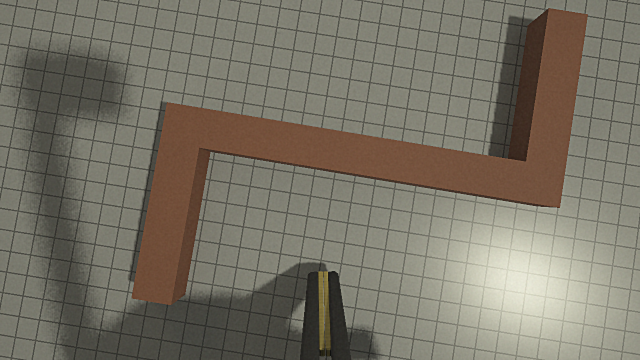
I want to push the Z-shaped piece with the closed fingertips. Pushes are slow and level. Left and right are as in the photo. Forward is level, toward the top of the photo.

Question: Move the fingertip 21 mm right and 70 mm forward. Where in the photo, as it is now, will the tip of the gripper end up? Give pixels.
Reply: (374, 98)

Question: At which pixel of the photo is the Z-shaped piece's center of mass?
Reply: (360, 156)

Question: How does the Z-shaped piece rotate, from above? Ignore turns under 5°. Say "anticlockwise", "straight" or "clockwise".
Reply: straight
